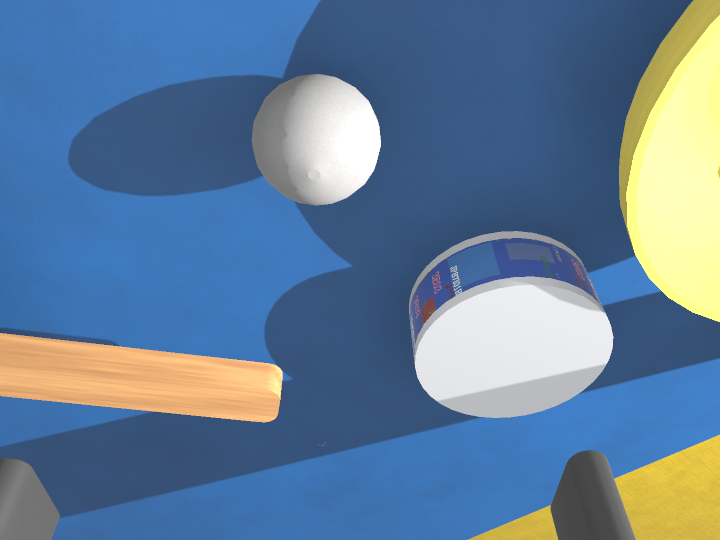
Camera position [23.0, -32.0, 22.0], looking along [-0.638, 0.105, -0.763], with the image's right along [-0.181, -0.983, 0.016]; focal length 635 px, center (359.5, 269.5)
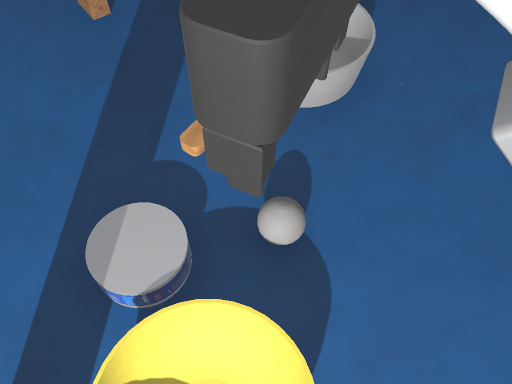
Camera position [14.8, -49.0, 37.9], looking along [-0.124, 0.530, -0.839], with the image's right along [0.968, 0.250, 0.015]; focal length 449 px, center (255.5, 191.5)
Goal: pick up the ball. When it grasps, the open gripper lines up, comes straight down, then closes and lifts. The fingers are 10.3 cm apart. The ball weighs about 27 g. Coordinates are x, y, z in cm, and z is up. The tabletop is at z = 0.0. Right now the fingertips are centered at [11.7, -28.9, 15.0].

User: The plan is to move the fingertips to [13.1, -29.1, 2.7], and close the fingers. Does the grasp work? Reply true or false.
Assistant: true

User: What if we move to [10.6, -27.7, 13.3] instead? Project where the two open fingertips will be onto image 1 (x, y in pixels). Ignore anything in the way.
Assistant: [50, 454] and [488, 449]

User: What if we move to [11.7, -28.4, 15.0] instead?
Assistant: [28, 491] and [536, 485]

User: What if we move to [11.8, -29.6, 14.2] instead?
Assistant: [91, 449] and [584, 443]

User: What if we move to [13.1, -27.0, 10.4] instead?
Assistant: [17, 298] and [436, 294]

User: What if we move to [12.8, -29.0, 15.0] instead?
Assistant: [27, 458] and [567, 451]

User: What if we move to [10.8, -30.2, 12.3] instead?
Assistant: [158, 402] and [586, 397]
